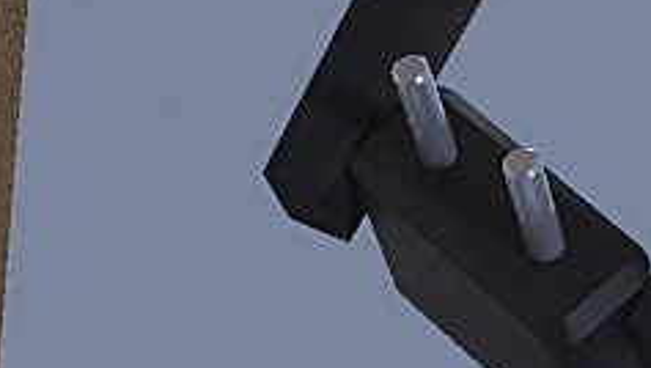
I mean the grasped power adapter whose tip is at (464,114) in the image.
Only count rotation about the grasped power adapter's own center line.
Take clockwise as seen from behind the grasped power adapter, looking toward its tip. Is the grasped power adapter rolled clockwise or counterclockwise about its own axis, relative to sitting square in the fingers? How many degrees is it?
18° counterclockwise
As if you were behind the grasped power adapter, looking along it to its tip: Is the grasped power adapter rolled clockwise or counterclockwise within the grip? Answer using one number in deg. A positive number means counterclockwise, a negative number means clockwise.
18
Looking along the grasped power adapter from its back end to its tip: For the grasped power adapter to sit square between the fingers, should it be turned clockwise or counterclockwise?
clockwise
